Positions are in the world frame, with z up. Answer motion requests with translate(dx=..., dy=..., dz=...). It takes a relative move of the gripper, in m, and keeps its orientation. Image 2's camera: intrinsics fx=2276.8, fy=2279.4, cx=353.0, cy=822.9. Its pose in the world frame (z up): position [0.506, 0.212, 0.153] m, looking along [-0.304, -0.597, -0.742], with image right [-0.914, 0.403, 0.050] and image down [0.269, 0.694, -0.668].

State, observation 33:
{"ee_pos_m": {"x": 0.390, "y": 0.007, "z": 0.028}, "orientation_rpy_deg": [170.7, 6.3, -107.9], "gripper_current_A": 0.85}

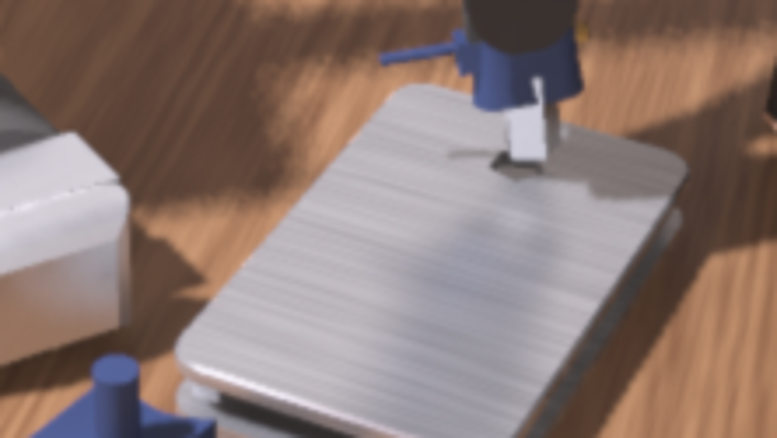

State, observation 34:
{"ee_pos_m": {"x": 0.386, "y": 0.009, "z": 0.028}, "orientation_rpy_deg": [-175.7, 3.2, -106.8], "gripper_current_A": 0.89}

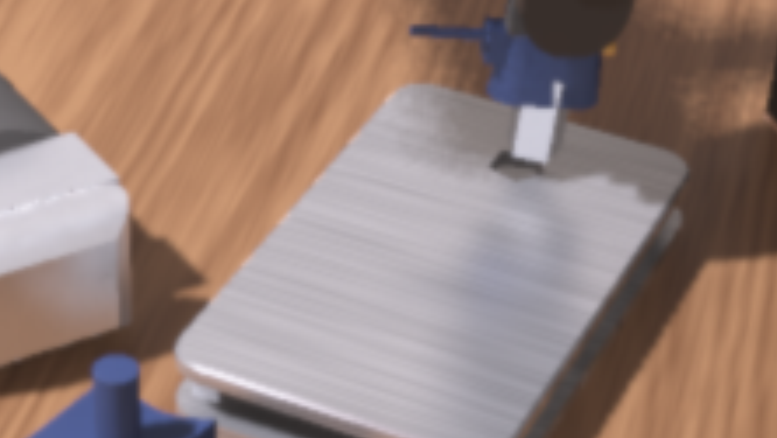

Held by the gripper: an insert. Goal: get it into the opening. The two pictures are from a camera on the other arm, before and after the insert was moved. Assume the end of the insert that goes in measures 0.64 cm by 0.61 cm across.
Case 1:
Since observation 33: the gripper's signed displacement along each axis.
{"x": -0.004, "y": 0.002, "z": 0.000}

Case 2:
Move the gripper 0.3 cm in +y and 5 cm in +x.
translate(dx=0.050, dy=0.003, dz=0.000)
